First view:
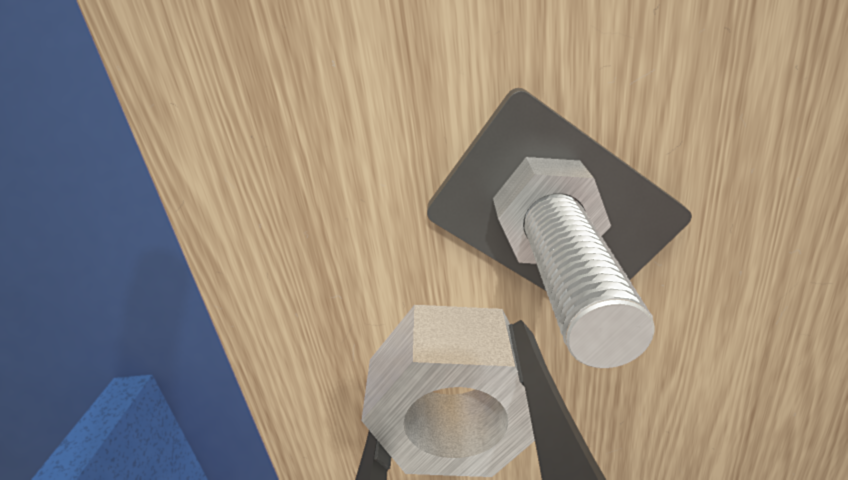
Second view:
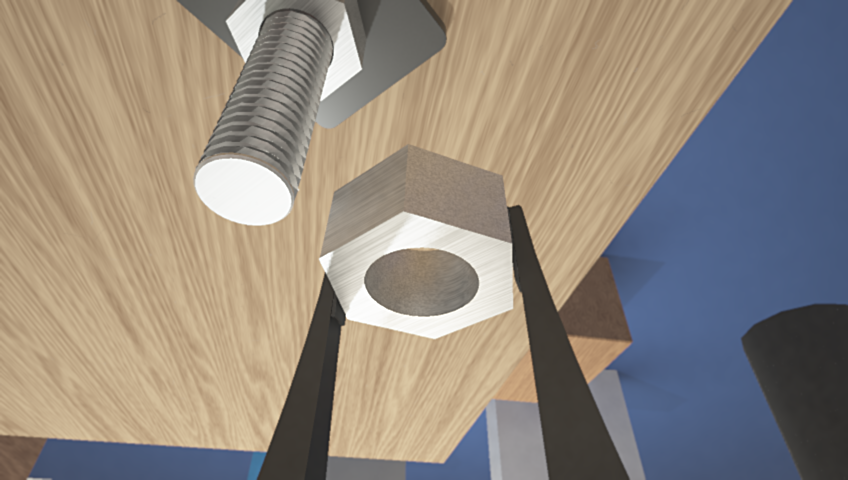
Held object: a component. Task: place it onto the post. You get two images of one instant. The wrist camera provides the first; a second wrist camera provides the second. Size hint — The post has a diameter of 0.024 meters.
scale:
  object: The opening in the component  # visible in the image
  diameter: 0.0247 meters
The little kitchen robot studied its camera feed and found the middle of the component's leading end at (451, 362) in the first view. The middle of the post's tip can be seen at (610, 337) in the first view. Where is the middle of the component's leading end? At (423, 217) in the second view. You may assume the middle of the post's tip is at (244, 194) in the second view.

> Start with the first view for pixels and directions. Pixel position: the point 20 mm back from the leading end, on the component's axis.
(455, 423)

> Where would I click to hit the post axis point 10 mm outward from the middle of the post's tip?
(623, 363)

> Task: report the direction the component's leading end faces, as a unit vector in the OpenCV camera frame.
[0.00, -0.50, 0.87]

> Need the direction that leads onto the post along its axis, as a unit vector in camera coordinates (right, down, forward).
[0.02, -0.47, 0.88]

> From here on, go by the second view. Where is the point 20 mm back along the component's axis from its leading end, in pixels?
(421, 283)

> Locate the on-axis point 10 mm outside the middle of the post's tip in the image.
(232, 225)

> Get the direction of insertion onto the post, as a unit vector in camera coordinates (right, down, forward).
[0.01, -0.76, 0.64]

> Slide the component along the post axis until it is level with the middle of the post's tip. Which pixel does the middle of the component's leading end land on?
(423, 211)

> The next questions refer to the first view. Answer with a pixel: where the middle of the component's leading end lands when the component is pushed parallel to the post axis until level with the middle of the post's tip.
(451, 357)

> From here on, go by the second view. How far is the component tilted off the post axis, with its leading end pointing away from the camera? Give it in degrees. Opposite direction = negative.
2

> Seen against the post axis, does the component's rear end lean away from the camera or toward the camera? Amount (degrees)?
toward, 2°
